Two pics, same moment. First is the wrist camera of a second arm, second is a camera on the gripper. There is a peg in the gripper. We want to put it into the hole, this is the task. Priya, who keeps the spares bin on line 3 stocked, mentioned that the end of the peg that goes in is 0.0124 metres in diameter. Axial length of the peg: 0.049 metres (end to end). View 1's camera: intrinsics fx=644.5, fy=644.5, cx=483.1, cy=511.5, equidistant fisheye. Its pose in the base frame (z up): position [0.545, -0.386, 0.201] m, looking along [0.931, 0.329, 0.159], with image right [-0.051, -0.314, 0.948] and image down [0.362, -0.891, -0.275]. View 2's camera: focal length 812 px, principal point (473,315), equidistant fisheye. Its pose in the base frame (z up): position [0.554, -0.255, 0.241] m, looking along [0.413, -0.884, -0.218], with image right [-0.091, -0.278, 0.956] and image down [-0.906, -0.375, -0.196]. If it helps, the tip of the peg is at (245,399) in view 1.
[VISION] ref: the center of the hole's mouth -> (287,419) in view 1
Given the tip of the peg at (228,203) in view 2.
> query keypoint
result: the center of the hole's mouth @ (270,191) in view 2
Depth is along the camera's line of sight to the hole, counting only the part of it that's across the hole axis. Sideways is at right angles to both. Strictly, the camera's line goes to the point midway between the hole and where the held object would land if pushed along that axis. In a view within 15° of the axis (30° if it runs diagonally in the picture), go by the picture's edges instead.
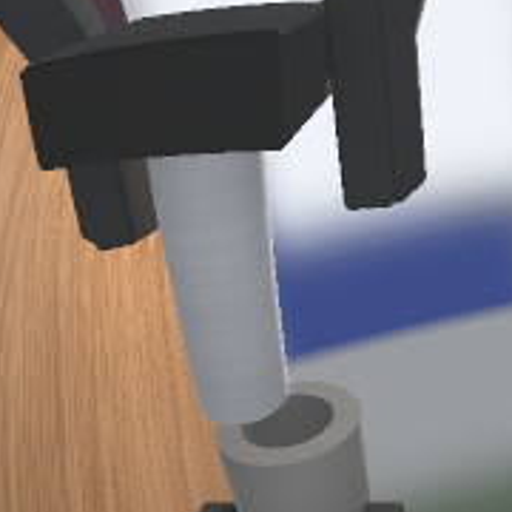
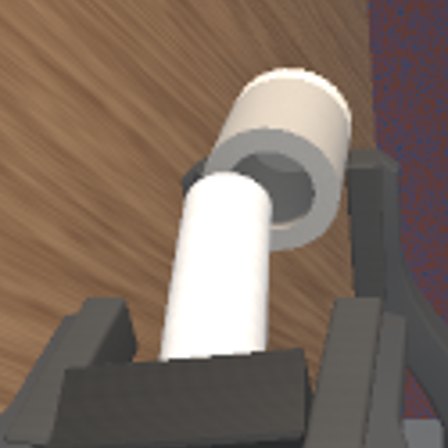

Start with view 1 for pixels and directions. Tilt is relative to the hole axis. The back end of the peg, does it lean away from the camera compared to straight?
No
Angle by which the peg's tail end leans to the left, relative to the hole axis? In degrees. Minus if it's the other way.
-2
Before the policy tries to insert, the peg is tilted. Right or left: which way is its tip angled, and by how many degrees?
Left, 2 degrees
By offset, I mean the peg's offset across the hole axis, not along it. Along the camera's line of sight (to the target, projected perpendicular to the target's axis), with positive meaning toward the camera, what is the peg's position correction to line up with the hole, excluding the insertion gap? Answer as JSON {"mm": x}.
{"mm": 2.3}
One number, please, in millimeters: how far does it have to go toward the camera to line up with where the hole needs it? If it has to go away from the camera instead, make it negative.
+2.3 mm
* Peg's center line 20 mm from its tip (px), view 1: (221,268)
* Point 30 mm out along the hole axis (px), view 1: (248,201)
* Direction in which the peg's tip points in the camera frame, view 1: [-0.10, 0.63, 0.77]
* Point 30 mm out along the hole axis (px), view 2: (231,324)
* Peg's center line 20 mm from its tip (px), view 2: (217,306)
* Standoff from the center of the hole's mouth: 3.3 mm
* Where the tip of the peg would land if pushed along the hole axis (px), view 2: (233,192)
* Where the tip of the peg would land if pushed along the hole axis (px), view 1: (250,419)
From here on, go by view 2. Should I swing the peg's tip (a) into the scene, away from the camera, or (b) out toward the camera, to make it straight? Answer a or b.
a
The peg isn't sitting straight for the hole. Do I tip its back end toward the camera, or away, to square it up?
Toward
